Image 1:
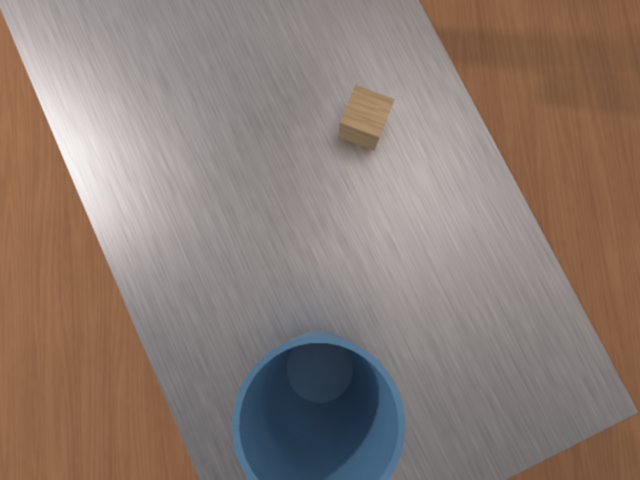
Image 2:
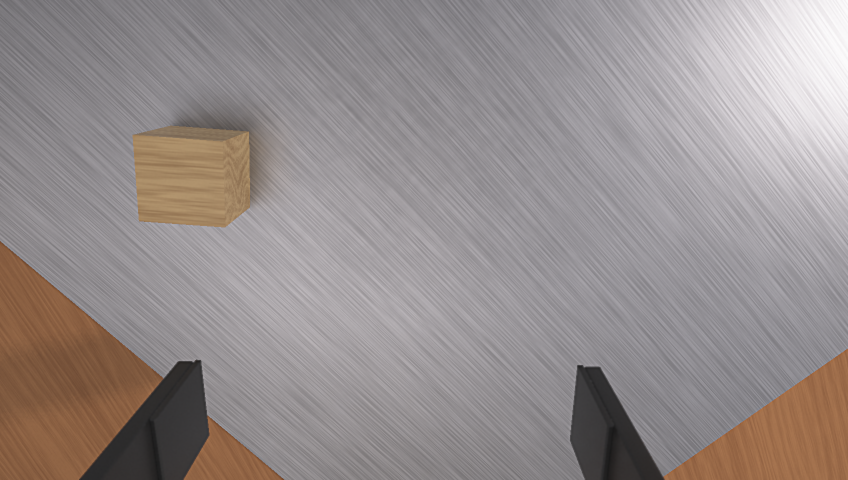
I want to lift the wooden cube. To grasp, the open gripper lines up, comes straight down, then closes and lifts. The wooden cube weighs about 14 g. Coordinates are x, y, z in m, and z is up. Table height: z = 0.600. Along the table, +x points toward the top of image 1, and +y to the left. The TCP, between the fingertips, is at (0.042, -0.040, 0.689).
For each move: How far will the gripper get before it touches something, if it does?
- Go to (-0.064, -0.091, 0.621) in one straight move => All the way
